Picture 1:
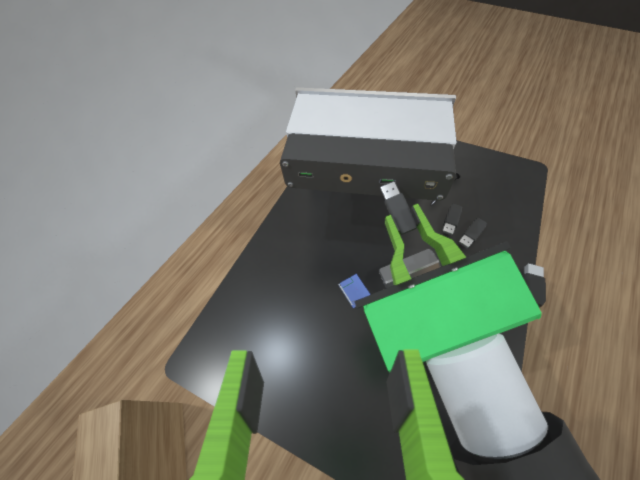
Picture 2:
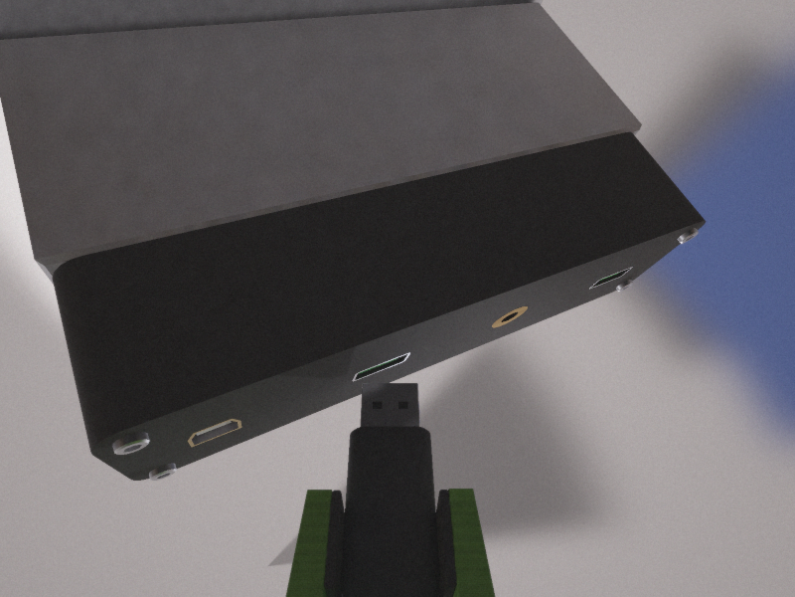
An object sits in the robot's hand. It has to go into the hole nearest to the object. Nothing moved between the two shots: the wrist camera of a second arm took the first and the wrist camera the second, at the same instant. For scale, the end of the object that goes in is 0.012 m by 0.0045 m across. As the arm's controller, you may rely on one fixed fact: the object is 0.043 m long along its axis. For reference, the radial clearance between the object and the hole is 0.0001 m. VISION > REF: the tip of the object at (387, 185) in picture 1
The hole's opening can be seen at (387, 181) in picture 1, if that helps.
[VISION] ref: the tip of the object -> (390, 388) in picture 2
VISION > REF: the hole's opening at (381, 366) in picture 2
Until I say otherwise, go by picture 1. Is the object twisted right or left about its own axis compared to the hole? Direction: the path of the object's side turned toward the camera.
Left
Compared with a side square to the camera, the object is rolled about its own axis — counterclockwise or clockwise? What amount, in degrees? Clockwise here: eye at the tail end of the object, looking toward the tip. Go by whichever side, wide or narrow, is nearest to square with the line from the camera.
Clockwise, 10°
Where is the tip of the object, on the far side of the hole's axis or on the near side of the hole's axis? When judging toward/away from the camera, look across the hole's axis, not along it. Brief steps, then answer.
Picture 1: tip at (387, 185), hole at (387, 181)
Picture 2: tip at (390, 388), hole at (381, 366)
Let g be the gap along the axis, d the offset away from picture 1's camera, and s the offset to the right in picture 1
s ≈ 0.0 mm
In picture 1 it looks 2.9 mm out along the axis: 0.75 g + 0.66 d = 2.9
In picture 2 it looks 5.0 mm out along the axis: 0.97 g - 0.23 d - 0.06 s = 5.0
Solving: g = 4.9 mm, d = -1.2 mm
Answer: Near side
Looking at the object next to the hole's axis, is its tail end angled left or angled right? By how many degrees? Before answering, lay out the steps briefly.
Tip at (387, 185)
30 mm back along its center line: (402, 217)
If it were straight, that would be at (385, 214)
The difference has a component of 16.9 px right
At about 1.27 px/mm, that's 16.9 / 1.27 = 13.3 mm
Its tail end leans asin(13.3 / 30) = 26° that way, so its tip points left
Answer: Right, 26°
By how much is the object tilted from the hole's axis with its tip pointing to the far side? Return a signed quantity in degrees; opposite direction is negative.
-21
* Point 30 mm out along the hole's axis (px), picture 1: (385, 210)
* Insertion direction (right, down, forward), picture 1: [0.14, -0.85, 0.51]
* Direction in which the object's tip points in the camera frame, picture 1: [-0.36, -0.91, 0.23]
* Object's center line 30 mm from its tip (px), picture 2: (390, 533)
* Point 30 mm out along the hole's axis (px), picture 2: (445, 501)
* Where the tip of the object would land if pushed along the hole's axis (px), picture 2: (380, 368)
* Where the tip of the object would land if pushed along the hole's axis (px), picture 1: (387, 180)
